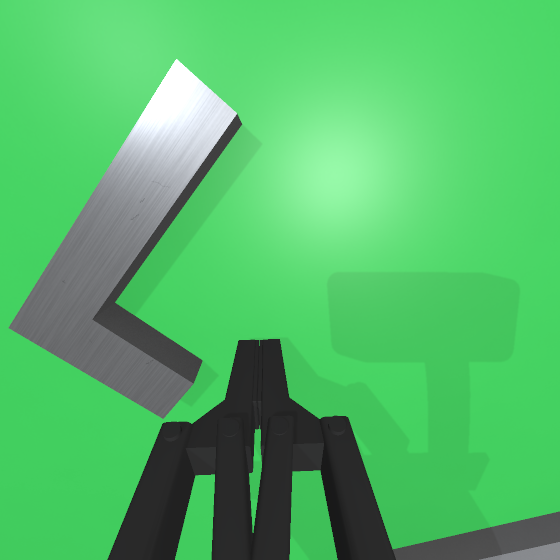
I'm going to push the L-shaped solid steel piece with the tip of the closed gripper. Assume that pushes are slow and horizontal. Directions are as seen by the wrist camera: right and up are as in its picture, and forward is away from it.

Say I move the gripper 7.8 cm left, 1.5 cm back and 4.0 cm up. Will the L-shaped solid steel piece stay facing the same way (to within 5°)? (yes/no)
no
